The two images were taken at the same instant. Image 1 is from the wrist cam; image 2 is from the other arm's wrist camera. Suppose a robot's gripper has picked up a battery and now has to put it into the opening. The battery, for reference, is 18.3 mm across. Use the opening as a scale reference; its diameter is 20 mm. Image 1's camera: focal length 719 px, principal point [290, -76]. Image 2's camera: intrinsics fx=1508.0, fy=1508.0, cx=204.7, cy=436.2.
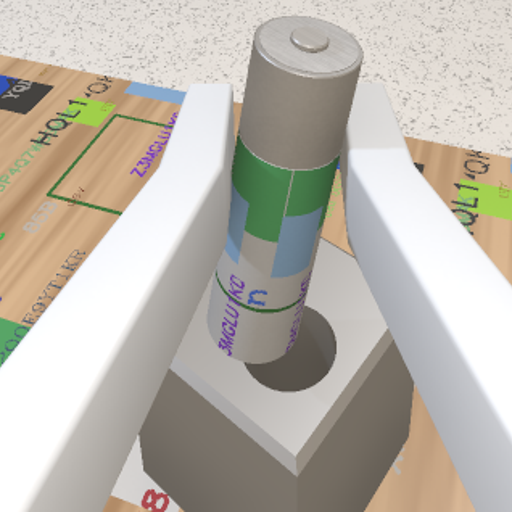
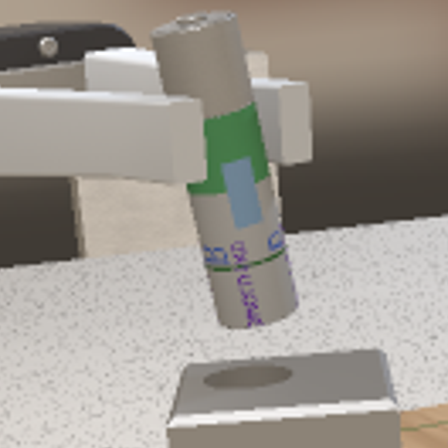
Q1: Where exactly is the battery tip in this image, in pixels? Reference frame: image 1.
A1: [252, 321]
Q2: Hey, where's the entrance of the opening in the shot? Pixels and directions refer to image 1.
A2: [288, 344]
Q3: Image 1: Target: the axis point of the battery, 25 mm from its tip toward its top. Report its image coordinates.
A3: [271, 226]
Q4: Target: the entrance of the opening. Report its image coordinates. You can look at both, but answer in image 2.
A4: [248, 376]
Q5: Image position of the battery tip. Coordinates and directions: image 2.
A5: [258, 314]
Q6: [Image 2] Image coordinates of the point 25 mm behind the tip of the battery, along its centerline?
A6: [234, 207]
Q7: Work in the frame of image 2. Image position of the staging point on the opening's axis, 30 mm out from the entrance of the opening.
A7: [235, 242]
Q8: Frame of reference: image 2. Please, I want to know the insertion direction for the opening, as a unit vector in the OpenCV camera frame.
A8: [0.10, 0.95, 0.29]
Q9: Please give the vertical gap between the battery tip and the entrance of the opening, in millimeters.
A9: 12
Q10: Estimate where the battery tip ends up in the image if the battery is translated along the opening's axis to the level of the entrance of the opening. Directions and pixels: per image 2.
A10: [263, 367]
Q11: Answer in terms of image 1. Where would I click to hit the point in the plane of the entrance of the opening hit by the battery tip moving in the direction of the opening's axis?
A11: [254, 362]
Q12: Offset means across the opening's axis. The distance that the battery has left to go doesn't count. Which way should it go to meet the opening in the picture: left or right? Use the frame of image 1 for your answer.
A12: Right
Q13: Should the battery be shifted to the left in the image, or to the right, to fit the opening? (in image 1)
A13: It should be shifted to the right.
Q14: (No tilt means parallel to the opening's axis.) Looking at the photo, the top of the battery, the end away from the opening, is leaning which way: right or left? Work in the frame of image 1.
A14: right
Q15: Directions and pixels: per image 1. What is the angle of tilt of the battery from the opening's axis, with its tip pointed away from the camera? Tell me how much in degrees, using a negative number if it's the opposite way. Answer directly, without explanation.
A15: 0
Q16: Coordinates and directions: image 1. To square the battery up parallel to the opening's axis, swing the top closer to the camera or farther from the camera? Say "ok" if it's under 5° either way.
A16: ok
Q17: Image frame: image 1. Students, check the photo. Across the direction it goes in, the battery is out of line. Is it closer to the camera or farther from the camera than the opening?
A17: Closer
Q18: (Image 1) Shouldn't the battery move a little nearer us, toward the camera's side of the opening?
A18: No
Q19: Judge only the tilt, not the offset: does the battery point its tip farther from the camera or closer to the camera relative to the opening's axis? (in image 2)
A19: farther
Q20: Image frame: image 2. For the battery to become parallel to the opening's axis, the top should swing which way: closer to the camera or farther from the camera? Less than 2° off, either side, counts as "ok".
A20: farther
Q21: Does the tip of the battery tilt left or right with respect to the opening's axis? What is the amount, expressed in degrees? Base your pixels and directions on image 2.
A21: 7° right
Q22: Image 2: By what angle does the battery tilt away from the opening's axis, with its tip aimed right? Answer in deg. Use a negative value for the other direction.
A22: +7
